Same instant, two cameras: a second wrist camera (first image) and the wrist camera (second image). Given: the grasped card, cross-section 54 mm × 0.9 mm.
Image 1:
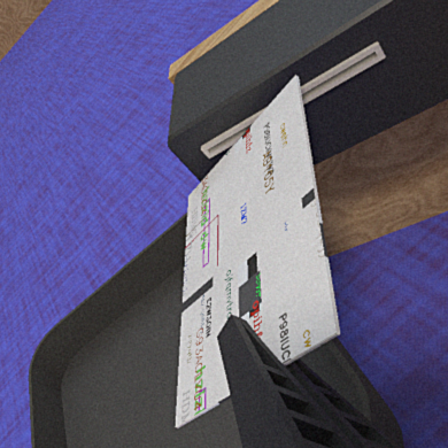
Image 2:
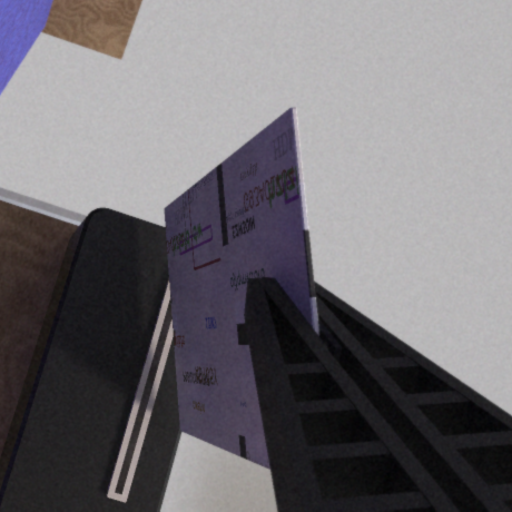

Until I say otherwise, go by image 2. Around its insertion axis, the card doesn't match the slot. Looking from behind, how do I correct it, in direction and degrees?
Clockwise by 20°
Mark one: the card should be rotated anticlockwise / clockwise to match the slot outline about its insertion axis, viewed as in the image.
clockwise
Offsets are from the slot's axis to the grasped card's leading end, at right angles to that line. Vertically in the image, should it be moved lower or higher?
Lower
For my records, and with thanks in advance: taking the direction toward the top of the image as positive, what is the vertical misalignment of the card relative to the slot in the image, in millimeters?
+16 mm
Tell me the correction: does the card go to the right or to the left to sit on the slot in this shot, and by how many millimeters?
To the left, 5 millimeters
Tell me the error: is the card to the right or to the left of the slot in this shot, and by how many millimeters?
To the right, 5 millimeters
